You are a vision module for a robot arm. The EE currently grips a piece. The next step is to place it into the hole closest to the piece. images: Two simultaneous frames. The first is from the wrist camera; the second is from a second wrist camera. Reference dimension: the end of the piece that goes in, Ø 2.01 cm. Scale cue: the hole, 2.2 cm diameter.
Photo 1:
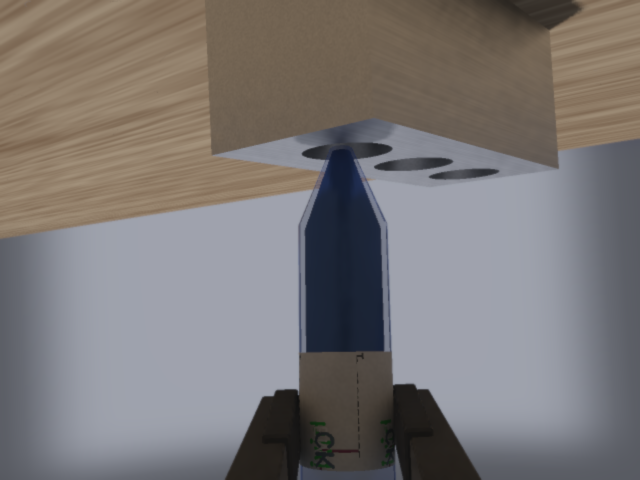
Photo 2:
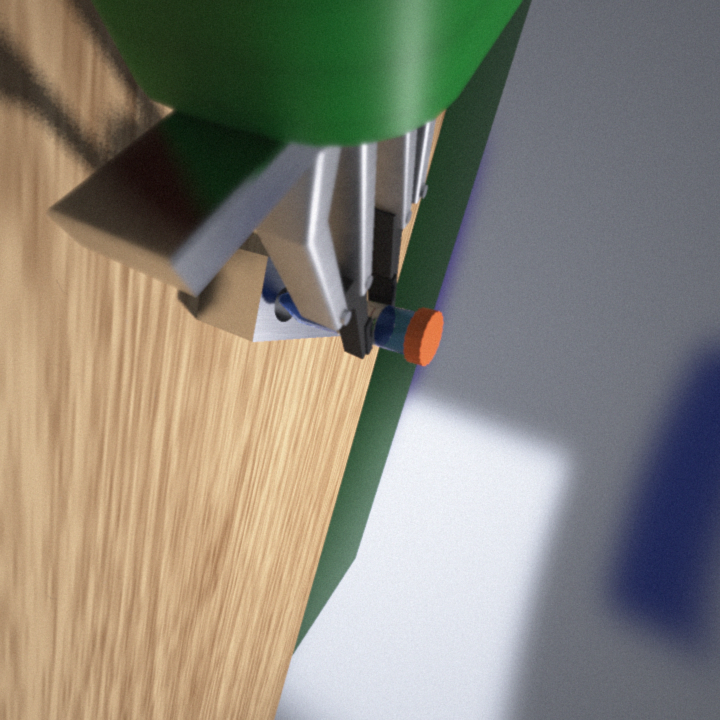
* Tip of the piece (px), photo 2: (281, 298)
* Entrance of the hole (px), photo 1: (347, 151)

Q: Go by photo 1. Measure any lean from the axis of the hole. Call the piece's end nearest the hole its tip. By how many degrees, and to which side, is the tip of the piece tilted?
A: 2° to the right

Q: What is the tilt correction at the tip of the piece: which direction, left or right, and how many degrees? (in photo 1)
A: Left, 2°
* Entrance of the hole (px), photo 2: (286, 304)
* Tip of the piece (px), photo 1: (341, 148)
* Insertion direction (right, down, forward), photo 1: [-0.05, -1.00, 0.05]
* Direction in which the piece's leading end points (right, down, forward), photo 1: [-0.01, -0.98, 0.17]
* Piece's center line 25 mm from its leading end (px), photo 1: (343, 256)
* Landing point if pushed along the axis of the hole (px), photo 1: (341, 146)

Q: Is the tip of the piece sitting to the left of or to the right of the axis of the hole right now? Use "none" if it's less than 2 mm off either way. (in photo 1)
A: none
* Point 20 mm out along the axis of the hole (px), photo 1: (351, 234)

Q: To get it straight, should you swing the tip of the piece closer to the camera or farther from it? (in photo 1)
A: closer

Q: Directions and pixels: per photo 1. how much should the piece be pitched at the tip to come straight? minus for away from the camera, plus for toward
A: +7°
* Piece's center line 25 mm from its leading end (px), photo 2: (314, 307)
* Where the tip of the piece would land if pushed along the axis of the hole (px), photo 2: (281, 298)

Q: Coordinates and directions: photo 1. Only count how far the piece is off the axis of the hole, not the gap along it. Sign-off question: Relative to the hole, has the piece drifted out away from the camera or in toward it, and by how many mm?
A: In toward the camera, 7 mm

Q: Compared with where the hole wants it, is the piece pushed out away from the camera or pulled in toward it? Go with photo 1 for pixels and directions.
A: Pulled in
